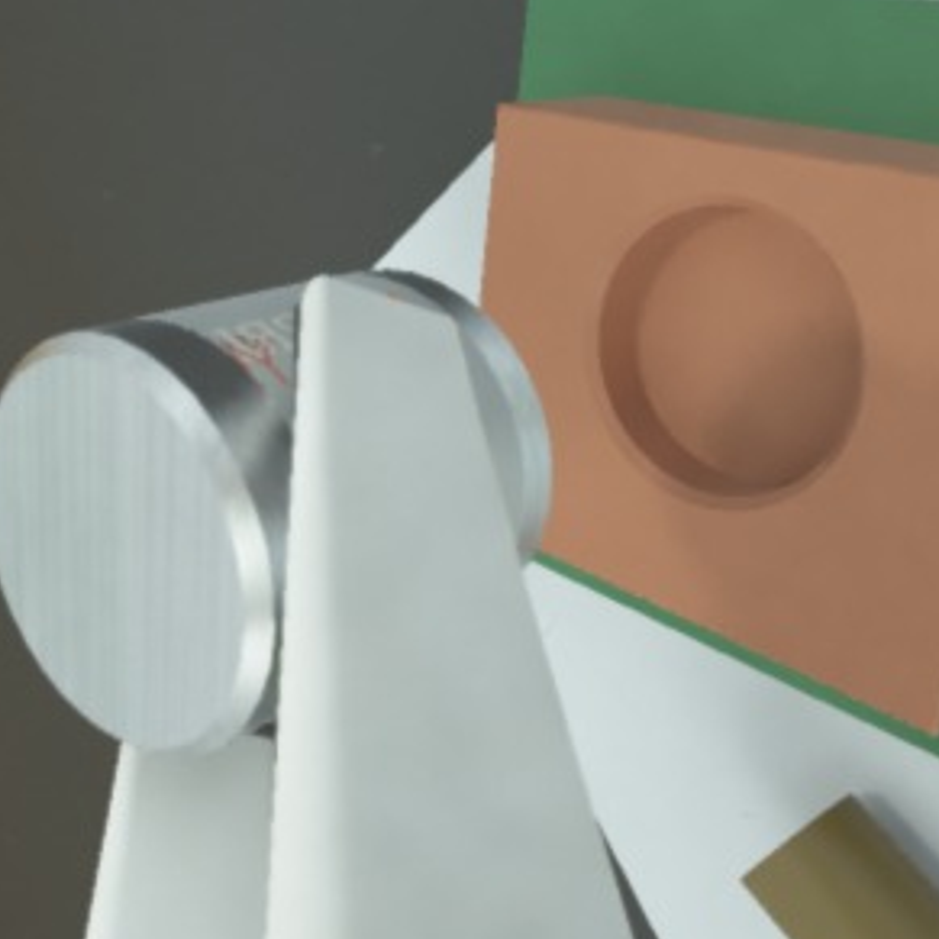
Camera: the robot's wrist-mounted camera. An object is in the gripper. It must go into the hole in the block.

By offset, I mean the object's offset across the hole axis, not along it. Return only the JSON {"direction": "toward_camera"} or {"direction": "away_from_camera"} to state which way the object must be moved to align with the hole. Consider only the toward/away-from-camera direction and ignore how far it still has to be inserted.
{"direction": "away_from_camera"}
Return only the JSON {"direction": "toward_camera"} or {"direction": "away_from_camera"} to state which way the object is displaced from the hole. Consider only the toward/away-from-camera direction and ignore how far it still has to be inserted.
{"direction": "toward_camera"}
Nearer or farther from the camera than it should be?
nearer
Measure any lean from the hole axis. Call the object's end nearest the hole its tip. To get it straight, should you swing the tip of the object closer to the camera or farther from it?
closer
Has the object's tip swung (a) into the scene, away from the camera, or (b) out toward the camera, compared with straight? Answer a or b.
a
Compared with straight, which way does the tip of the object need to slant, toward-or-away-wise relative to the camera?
Toward the camera
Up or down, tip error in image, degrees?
Up 3°
